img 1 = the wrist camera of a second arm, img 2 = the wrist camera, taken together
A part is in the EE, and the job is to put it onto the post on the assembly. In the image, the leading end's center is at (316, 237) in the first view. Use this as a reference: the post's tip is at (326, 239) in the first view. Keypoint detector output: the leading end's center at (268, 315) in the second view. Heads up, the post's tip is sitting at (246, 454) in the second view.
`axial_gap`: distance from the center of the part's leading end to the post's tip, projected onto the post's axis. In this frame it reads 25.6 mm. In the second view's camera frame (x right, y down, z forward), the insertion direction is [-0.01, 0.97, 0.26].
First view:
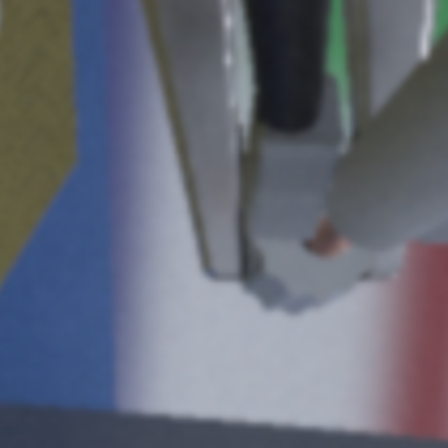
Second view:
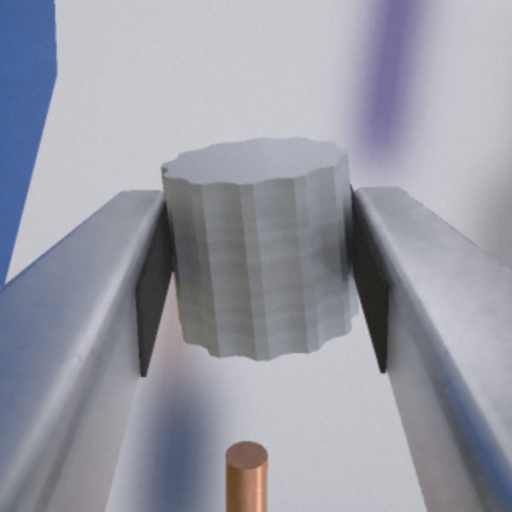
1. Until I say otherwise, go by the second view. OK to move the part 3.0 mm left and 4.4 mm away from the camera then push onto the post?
Not yet. Tilt the part's tail end 6 degrees right and 4 degrees toward the camera, pivoting on its leading end. Then make that move, and push it straight on.
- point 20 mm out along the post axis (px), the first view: (306, 256)
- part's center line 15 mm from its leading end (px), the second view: (258, 210)
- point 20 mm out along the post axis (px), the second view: (247, 335)
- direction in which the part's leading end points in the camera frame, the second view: [0.09, 0.98, 0.20]
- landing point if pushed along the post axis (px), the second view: (266, 475)
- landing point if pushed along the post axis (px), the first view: (342, 213)
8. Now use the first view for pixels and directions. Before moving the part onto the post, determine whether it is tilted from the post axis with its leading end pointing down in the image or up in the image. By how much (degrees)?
4 degrees up
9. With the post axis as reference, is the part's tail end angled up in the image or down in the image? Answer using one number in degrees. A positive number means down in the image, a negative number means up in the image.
4
